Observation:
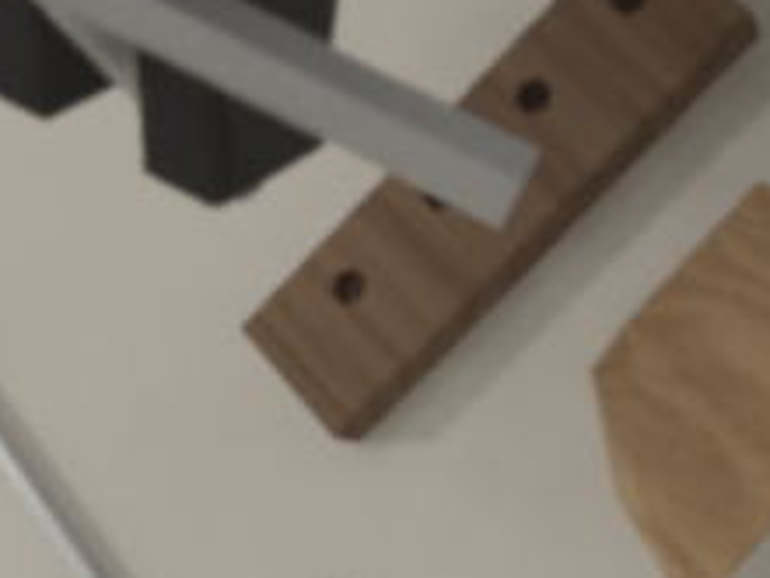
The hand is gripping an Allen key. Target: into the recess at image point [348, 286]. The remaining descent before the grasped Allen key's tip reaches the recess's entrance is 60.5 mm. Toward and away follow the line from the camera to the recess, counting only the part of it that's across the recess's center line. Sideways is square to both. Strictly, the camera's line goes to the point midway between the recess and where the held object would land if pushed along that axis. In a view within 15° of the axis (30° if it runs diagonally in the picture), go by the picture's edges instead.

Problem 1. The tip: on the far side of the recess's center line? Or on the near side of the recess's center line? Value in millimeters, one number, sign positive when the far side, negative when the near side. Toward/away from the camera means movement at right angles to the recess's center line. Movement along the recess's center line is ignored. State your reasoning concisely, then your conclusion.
Tip at [241, 180], recess at [348, 286]
Gap along the axis ≈ 60.5 mm
Pushed straight in, it lands at [426, 273]
Its miss has a component of 65.5 px to the near side
Scale that way ≈ 6.59 px/mm
Offset = 65.5 / 6.59 = 9.9 mm
So: -9.9
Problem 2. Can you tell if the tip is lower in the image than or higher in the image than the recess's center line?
Higher
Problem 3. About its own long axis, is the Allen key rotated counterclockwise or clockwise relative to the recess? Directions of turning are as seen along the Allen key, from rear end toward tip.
Counterclockwise
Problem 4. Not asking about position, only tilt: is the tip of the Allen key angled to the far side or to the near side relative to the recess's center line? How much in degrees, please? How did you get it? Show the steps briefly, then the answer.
If it were straight, the Allen key would be seen about 29° from end-on
It's seen about 11° from end-on
Its rear end leans 29 - 11 = 18° to the near side, so its tip points to the far side
So: 18° to the far side
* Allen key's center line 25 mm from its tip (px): [206, 138]
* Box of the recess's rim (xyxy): [331, 268, 366, 305]
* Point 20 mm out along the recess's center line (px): [292, 263]
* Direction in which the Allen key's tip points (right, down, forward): [0.09, 0.16, 0.98]
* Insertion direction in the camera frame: [0.39, 0.22, 0.89]
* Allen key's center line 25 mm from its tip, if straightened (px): [124, 121]
